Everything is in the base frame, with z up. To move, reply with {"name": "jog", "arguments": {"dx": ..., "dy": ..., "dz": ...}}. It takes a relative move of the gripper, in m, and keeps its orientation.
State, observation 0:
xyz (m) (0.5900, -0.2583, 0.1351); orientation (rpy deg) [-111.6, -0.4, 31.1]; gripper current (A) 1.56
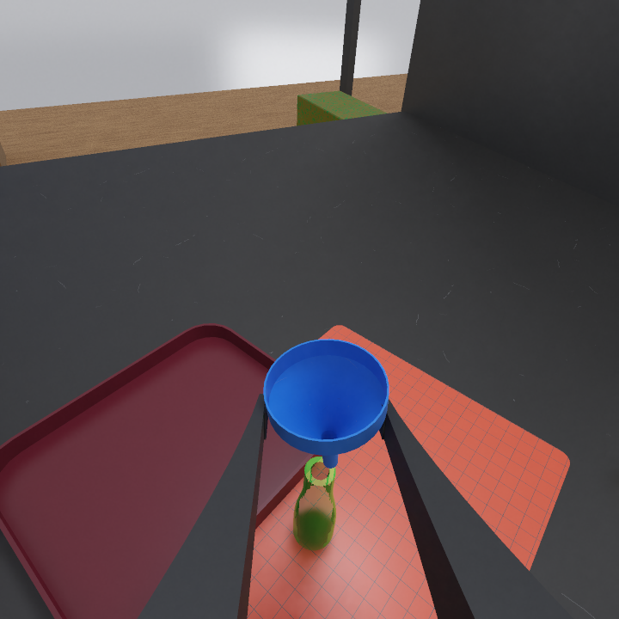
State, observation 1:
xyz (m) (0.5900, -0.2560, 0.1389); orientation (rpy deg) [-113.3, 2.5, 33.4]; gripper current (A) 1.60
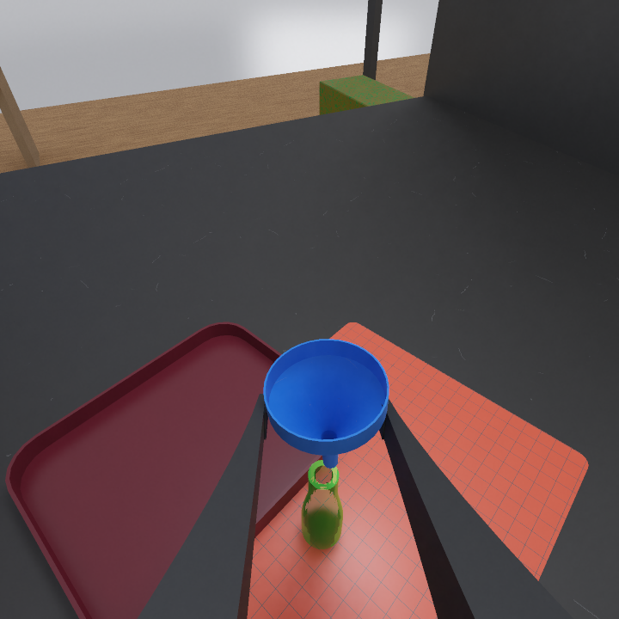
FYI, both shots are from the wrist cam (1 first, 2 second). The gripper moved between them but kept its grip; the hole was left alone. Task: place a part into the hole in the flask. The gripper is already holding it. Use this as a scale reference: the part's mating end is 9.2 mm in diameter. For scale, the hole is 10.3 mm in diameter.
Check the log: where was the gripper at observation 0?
(0.5900, -0.2583, 0.1351)
